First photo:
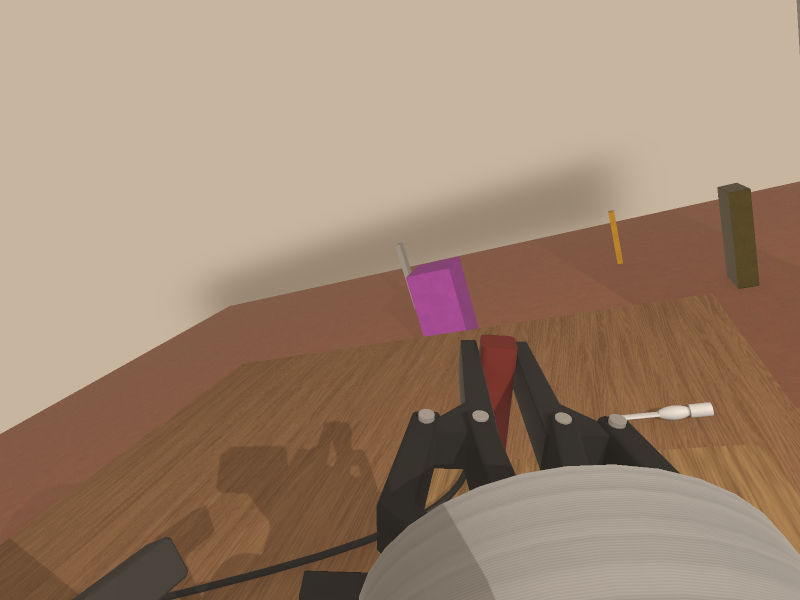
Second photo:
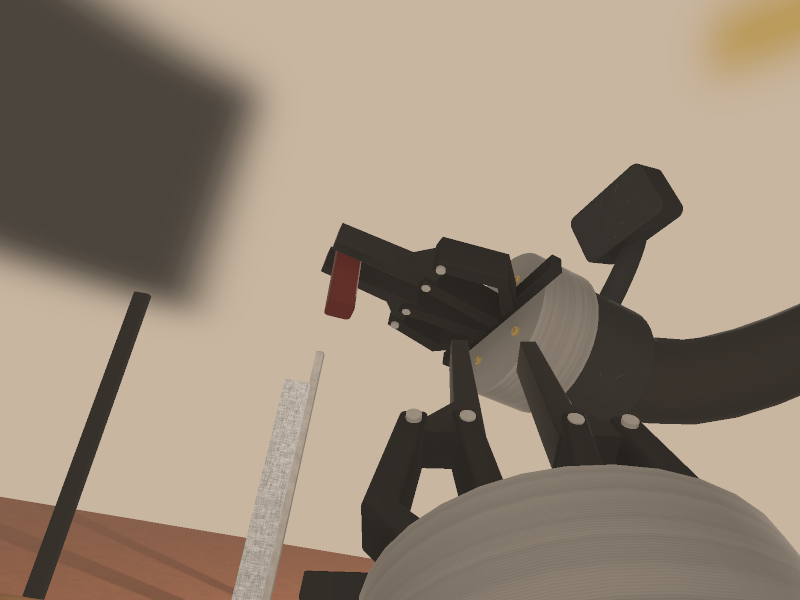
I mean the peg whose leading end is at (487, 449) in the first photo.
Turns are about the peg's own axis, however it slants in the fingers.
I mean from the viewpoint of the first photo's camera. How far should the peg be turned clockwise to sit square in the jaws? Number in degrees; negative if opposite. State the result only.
-4.9

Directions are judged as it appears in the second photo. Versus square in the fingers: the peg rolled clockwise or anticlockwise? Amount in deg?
4.9° anticlockwise

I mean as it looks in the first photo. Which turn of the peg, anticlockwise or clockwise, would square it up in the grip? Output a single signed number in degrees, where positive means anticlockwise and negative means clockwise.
4.9
